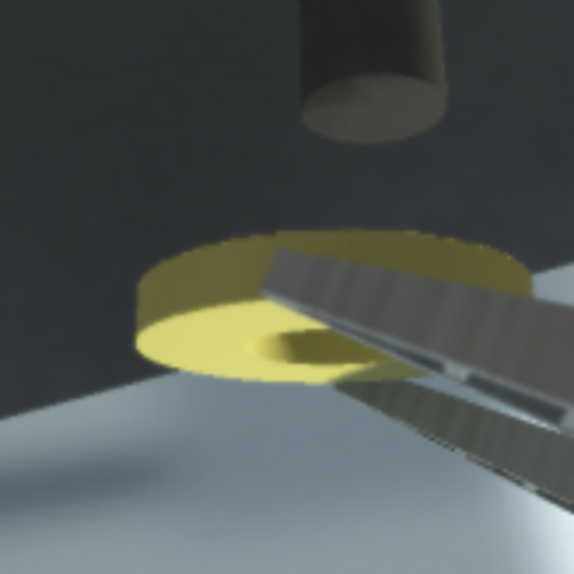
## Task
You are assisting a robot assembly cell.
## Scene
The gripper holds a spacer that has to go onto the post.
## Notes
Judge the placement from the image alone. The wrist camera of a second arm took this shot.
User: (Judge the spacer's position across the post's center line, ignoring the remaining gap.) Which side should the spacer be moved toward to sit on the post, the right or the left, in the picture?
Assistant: right
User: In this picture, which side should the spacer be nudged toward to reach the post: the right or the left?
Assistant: It should be nudged toward the right.
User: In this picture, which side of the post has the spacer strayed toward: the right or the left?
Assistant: It has strayed toward the left.
